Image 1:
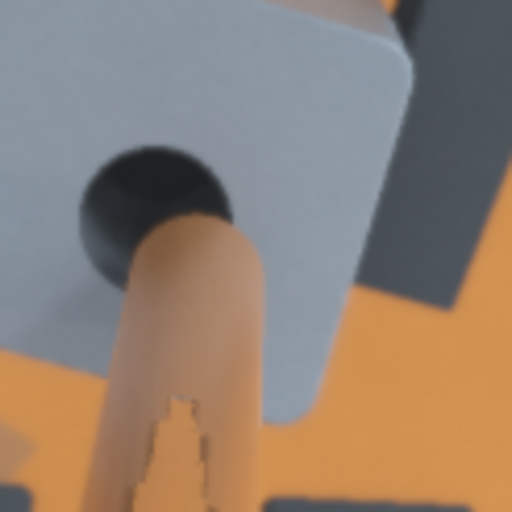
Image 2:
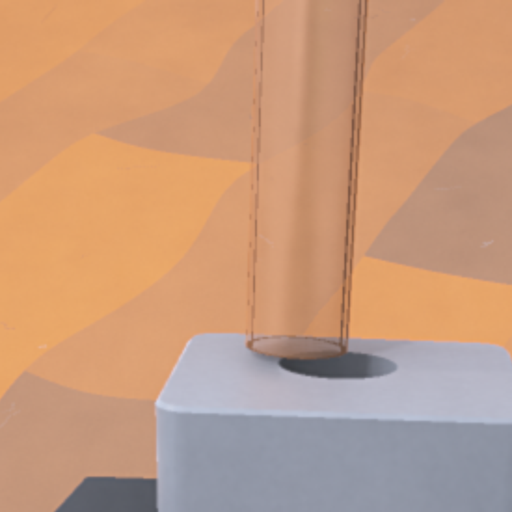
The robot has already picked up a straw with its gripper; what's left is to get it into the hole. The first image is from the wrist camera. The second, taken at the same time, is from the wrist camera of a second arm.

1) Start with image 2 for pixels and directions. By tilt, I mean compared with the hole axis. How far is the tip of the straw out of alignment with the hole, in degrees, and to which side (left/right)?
1.6 degrees, left

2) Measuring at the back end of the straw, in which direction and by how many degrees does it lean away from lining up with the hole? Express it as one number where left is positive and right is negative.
-1.6°

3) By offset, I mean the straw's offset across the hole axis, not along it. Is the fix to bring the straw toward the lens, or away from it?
Toward the lens, 2.7 mm.

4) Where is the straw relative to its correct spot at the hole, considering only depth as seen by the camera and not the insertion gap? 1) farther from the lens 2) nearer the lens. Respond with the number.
1

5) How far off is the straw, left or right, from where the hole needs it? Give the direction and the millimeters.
3.3 mm left

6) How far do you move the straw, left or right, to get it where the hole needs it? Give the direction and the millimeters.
3.3 mm right

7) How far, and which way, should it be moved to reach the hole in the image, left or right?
3.3 mm right
